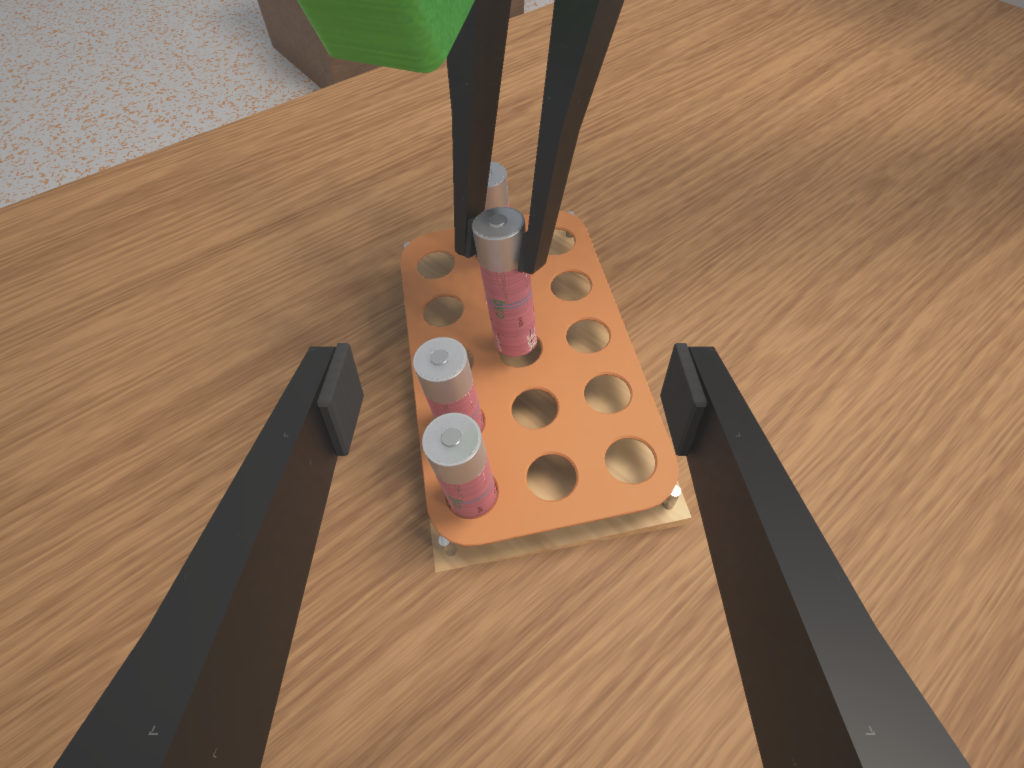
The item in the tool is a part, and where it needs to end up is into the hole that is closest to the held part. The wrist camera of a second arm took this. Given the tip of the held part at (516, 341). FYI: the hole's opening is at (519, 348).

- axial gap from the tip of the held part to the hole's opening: 5.6 mm
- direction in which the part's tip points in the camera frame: [0.11, 0.60, 0.79]
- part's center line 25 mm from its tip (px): (510, 304)

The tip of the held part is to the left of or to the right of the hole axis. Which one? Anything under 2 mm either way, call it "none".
none

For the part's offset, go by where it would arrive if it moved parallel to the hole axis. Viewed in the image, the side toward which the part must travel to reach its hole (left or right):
Right
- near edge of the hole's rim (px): (521, 366)
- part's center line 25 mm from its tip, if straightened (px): (512, 308)
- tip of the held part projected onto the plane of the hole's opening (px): (516, 347)
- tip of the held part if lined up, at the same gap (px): (518, 341)

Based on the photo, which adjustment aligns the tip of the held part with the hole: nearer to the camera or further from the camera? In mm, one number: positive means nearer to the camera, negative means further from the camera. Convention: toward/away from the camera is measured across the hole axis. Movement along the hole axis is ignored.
+0.7

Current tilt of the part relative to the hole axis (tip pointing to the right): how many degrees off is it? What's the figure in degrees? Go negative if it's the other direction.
+1.5
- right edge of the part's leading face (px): (537, 338)

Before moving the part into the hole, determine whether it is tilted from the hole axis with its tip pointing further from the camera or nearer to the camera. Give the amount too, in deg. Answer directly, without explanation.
nearer, 5.0°

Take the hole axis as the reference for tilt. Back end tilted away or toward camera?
away
